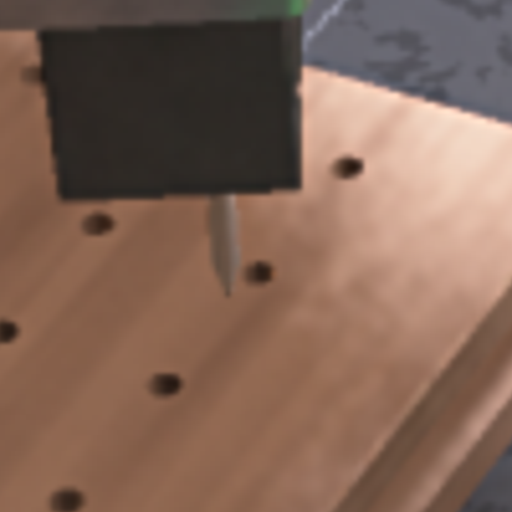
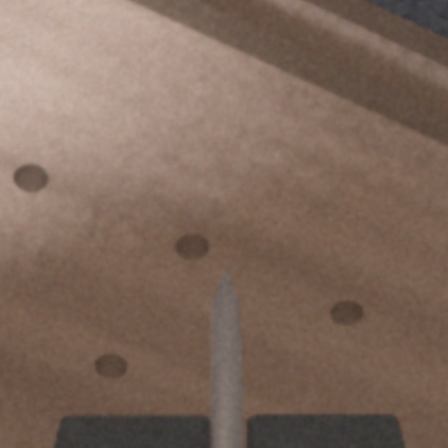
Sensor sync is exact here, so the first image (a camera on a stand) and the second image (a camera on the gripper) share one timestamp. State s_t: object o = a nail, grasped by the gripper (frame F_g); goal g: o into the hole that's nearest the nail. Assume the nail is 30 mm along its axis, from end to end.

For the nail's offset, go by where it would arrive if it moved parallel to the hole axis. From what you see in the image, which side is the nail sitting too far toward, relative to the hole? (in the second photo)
The right
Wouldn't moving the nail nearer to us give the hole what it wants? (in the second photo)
Yes
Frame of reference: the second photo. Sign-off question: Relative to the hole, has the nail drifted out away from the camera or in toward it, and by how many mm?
Out away from the camera, 2.0 mm
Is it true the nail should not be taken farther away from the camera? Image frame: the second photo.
Yes
